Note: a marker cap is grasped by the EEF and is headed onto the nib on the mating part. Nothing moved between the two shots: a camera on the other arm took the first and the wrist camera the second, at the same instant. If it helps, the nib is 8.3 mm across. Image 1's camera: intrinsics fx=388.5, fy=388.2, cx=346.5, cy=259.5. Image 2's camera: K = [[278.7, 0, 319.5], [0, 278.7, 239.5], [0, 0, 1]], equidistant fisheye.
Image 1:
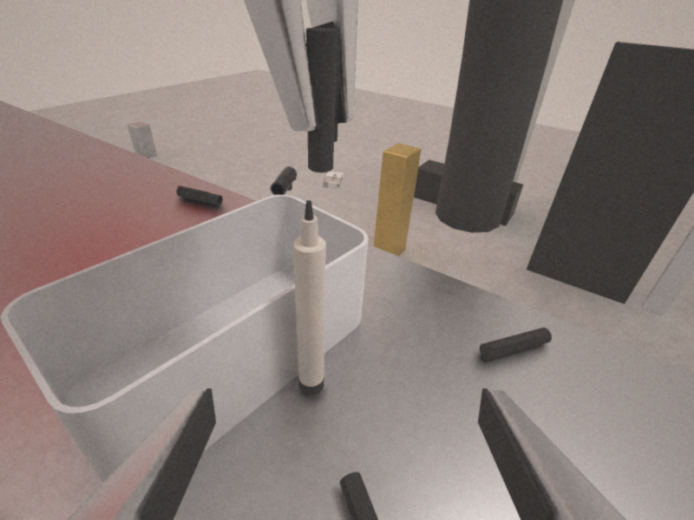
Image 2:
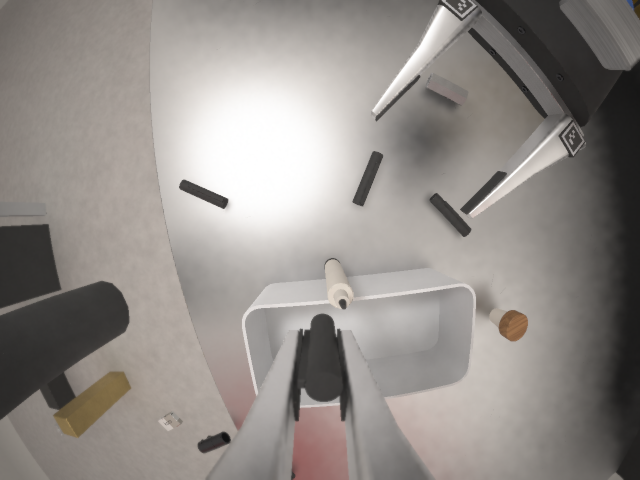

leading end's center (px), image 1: [320, 168]
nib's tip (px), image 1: [308, 201]
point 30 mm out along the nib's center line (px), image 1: [307, 131]
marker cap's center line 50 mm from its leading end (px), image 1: [321, 36]
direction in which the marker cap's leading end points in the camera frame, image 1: [-0.04, 0.81, 0.58]
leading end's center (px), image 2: [322, 324]
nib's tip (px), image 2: [343, 307]
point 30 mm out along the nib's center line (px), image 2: [350, 330]
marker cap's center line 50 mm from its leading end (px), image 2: [323, 383]
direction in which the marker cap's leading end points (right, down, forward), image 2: [0.00, -0.07, 1.00]
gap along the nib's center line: 10.8 mm
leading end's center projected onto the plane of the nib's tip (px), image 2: [322, 316]
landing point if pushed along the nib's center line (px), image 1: [320, 190]
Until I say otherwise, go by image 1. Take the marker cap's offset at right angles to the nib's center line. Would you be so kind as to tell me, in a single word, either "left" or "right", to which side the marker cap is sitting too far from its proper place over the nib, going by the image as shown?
right
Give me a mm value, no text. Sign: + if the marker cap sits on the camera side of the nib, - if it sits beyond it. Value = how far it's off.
-10.5
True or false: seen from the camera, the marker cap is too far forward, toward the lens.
False
